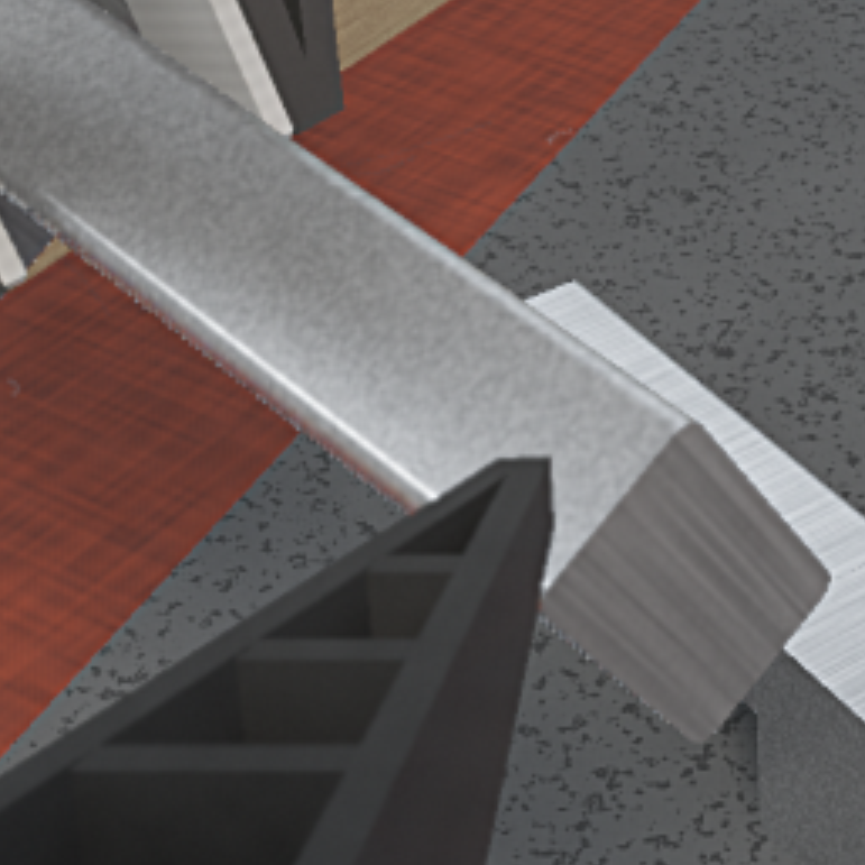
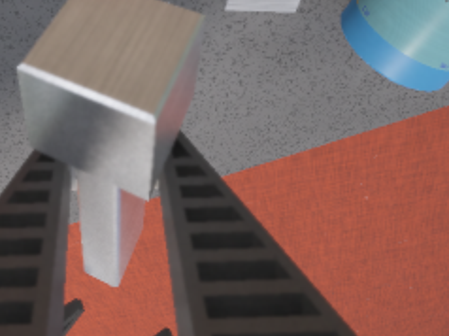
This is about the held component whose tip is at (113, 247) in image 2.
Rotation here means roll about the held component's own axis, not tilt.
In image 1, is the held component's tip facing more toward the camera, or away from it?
Toward

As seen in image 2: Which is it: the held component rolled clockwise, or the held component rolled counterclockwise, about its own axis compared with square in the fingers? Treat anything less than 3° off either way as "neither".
Clockwise

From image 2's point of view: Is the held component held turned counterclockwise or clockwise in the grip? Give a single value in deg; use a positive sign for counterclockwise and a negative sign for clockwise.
-27

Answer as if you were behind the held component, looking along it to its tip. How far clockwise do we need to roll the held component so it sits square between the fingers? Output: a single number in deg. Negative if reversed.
-27
